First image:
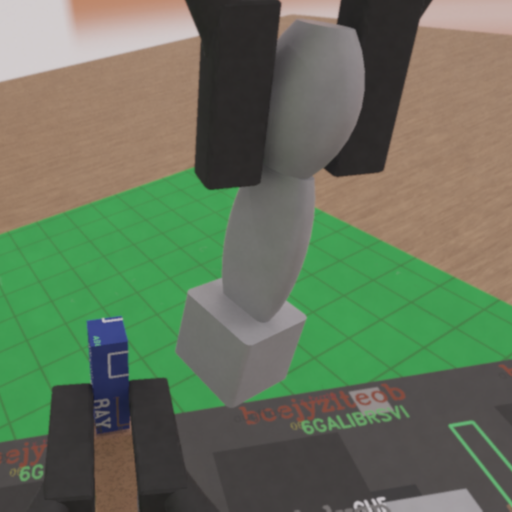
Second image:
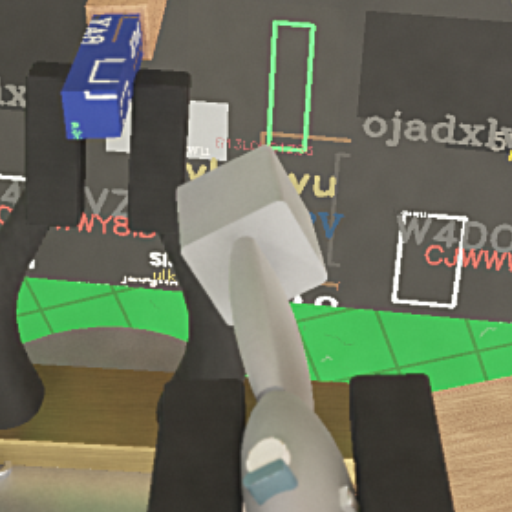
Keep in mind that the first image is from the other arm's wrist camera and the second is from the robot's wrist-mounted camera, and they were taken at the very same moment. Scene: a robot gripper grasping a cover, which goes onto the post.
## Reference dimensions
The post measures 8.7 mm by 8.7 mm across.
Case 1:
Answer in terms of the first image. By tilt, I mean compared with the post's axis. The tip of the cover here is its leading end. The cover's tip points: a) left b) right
a
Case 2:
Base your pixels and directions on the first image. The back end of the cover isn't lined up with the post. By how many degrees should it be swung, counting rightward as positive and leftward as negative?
-8°
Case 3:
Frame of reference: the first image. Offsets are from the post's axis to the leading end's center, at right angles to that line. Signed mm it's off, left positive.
-27.6 mm
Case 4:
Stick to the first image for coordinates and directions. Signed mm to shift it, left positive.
27.6 mm
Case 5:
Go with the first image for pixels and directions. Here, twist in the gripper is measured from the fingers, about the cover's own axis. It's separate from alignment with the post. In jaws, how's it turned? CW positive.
-24°
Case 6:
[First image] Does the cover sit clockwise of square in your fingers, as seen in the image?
No
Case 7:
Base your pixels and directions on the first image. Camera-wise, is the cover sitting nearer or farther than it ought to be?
nearer
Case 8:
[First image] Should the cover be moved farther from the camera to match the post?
Yes
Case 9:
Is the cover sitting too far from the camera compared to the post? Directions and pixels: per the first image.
No
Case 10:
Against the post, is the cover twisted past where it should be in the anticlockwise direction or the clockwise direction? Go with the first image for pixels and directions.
anticlockwise
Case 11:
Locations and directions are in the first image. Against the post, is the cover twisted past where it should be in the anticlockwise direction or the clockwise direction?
anticlockwise
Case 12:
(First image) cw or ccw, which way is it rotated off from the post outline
ccw
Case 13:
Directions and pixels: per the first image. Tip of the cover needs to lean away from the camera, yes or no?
Yes
